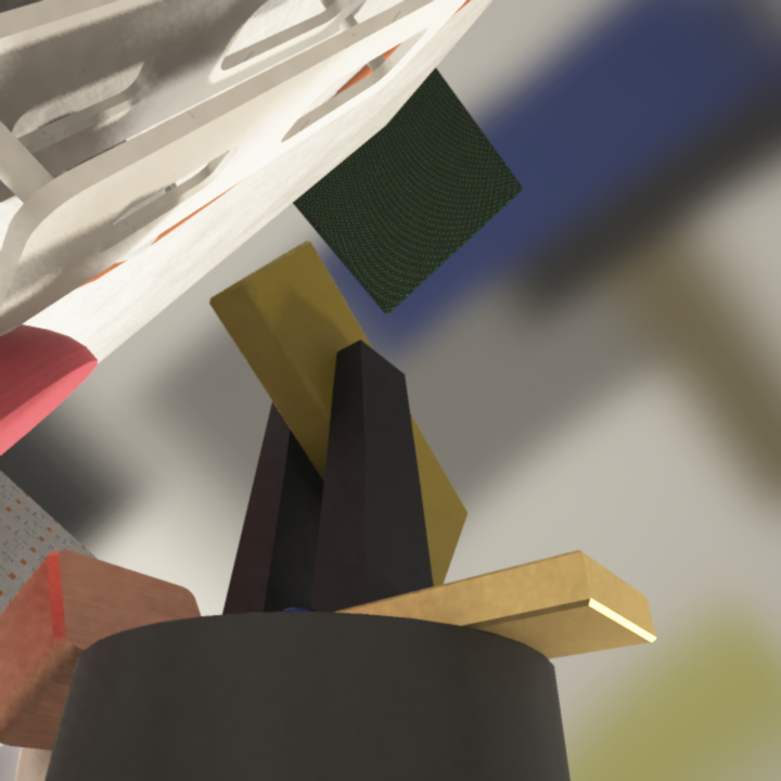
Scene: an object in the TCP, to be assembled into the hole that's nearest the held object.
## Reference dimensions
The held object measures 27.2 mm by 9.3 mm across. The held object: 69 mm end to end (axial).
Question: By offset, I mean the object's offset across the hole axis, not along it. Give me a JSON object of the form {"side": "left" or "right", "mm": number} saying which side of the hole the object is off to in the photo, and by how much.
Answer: {"side": "right", "mm": 4}
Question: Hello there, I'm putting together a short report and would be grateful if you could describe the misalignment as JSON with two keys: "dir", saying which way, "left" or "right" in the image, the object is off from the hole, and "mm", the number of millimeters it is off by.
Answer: {"dir": "right", "mm": 4}
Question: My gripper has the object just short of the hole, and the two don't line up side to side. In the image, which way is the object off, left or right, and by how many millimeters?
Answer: Right, 4 mm
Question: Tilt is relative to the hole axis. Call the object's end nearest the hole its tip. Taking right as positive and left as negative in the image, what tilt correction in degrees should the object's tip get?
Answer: -10°
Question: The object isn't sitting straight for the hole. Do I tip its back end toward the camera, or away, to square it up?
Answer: Toward
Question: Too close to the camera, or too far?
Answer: Too close.
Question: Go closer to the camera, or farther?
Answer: Farther.
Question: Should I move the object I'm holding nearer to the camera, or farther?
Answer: I should move it farther.
